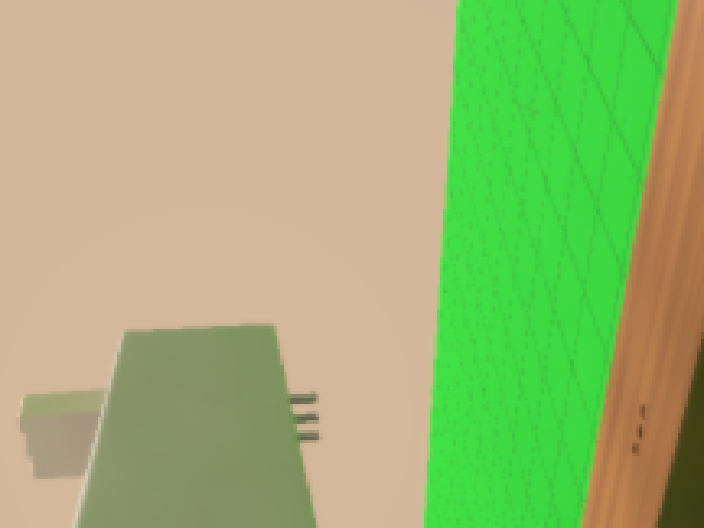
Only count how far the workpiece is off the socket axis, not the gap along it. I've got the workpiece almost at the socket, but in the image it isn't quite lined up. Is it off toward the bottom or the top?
top

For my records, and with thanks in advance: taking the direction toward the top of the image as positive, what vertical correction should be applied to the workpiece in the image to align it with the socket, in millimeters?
-3 mm

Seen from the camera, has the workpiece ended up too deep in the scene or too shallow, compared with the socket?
Too deep
